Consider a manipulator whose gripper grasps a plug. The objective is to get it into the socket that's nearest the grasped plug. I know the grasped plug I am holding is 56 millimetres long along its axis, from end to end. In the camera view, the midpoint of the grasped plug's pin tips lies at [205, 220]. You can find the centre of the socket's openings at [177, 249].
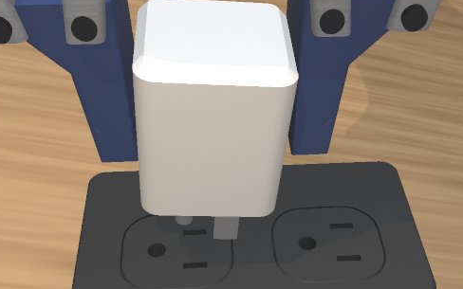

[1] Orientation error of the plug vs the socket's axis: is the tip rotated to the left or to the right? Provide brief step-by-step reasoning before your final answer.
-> Tip at [205, 220]
50 mm back along its center line: [214, 59]
If it were straight, that would be at [193, 55]
The difference has a component of 19.3 px to the right
At about 4.73 px/mm, that's 19.3 / 4.73 = 4.1 mm
Its rear end leans asin(4.1 / 50) = 5° that way, so its tip points to the left
=> left
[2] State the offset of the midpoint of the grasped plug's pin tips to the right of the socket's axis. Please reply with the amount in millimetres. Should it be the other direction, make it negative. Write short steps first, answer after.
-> Tip at [205, 220], socket at [177, 249]
Gap along the axis ≈ 10.9 mm
Pushed straight in, it lands at [207, 246]
Its miss has a component of 30.1 px to the right
Scale that way ≈ 3.49 px/mm
Offset = 30.1 / 3.49 = 8.6 mm
=> 8.6
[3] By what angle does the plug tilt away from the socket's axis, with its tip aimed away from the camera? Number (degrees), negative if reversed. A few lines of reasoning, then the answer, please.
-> If it were straight, the plug would be seen about 45° from end-on
It's seen about 43° from end-on
Its rear end leans 45 - 43 = 2° nearer to the camera, so its tip points further from the camera
=> 2
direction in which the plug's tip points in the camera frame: [-0.09, 0.63, 0.77]
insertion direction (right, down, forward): [0.00, 0.65, 0.76]
